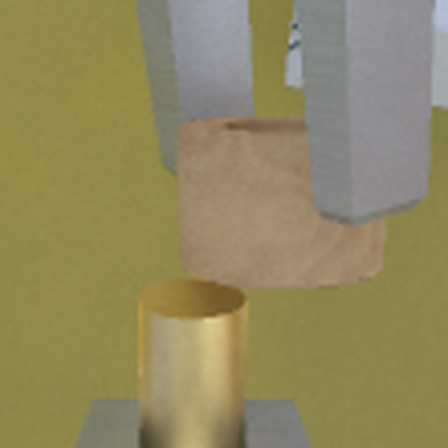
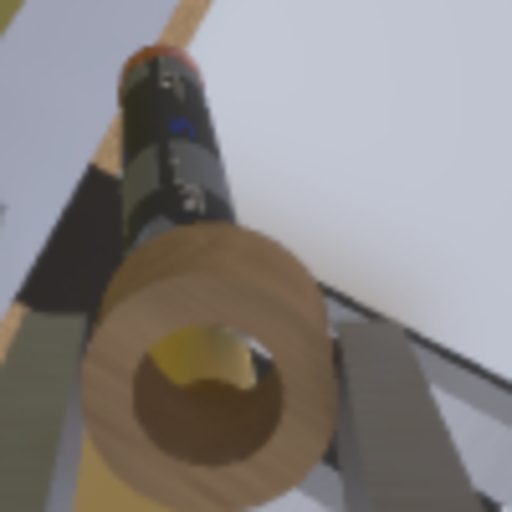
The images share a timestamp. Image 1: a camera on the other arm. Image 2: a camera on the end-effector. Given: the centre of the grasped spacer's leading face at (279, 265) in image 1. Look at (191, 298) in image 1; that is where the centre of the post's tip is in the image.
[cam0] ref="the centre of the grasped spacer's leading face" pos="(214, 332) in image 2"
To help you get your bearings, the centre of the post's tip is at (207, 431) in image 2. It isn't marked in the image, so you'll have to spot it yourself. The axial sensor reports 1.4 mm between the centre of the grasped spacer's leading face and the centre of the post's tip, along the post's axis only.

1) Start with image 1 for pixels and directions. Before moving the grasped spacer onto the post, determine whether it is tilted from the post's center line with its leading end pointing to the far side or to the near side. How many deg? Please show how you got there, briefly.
Leading end at (279, 265)
10 mm back along its center line: (279, 174)
If it were straight, that would be at (281, 177)
The difference has a component of 3.1 px to the far side
At about 2.55 px/mm, that's 3.1 / 2.55 = 1.2 mm
Its rear end leans asin(1.2 / 10) = 7° that way, so its leading end points to the near side
So: Near side, 7 degrees
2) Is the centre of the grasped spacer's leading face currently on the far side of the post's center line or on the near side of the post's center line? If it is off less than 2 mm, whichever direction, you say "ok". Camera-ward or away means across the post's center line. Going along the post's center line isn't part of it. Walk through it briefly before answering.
Image 1: leading end at (279, 265), post at (191, 298)
Image 2: leading end at (214, 332), post at (207, 431)
Let g be the gap along the axis, d the offset away from image 1's camera, and s the offset to the right in image 1
s ≈ 9.4 mm
In image 1 it looks 3.6 mm out along the axis: 0.93 g + 0.37 d - 0.02 s = 3.6
In image 2 it looks -9.1 mm out along the axis: 0.48 g - 0.61 d - 0.63 s = -9.1
Solving: g = 1.5 mm, d = 6.4 mm
So: Far side
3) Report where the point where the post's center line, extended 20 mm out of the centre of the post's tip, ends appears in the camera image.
(190, 112)
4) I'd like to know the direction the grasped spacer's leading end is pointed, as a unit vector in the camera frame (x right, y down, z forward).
[0.02, 0.98, 0.17]
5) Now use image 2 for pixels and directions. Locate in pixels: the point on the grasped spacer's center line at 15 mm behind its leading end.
(207, 394)
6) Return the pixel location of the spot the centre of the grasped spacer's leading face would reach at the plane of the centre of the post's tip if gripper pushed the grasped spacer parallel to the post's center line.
(212, 325)
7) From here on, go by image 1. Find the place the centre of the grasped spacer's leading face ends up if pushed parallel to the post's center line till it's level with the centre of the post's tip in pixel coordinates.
(279, 277)
